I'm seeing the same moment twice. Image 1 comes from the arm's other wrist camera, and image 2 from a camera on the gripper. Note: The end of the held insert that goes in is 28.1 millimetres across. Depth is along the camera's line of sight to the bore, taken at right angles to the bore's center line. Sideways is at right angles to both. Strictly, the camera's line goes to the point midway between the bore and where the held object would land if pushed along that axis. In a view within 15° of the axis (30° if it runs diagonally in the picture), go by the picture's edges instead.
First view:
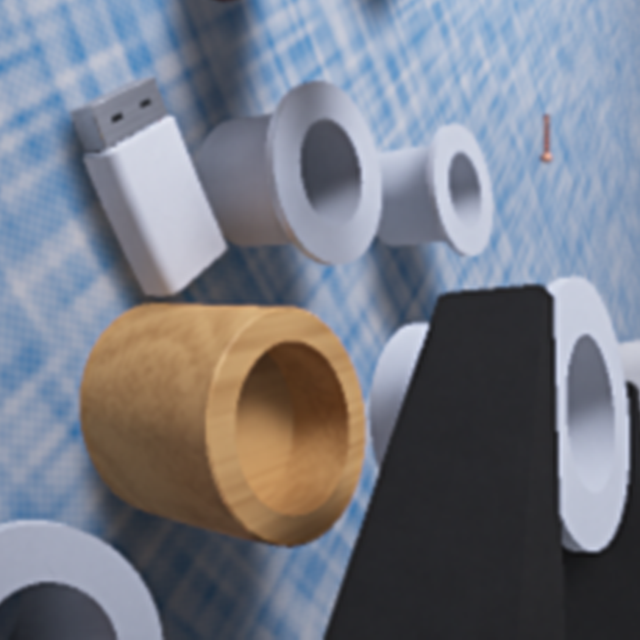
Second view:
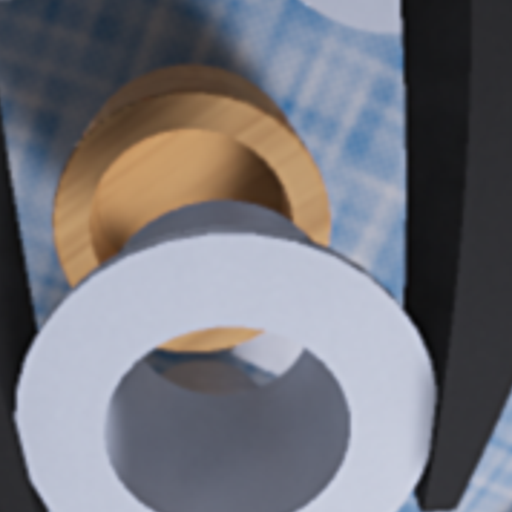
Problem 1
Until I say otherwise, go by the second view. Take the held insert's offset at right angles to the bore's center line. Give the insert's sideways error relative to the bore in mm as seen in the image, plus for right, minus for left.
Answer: +3.4 mm
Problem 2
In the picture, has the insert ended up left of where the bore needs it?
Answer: No
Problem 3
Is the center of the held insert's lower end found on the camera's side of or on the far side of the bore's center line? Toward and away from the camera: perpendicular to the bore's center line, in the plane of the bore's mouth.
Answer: far side
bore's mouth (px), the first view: [297, 428]
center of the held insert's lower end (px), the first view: [423, 417]
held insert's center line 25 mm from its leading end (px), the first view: [592, 413]
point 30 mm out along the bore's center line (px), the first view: [464, 437]
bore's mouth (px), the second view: [191, 229]
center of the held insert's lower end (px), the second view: [220, 314]
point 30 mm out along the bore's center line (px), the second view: [190, 319]
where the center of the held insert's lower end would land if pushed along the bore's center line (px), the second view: [215, 242]
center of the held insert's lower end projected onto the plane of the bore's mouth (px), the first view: [287, 409]
